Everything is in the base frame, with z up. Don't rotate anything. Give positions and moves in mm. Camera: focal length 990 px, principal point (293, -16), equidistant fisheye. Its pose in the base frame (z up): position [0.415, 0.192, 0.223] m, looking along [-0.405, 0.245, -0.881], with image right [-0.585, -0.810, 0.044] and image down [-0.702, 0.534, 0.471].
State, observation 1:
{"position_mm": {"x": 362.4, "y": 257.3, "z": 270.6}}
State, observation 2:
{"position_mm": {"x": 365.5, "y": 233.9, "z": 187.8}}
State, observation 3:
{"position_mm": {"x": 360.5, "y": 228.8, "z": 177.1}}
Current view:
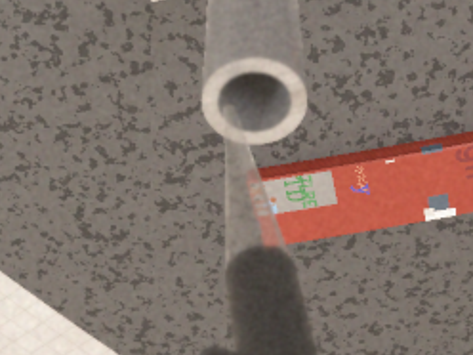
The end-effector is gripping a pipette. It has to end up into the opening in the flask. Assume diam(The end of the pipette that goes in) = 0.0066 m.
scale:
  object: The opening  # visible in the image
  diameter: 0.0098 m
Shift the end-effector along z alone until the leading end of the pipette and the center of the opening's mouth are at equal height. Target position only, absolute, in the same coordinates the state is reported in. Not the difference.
{"x": 360.5, "y": 228.8, "z": 175.9}

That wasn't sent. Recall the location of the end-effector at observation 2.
{"x": 365.5, "y": 233.9, "z": 187.8}

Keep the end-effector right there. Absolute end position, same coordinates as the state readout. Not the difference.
{"x": 360.5, "y": 228.8, "z": 177.1}
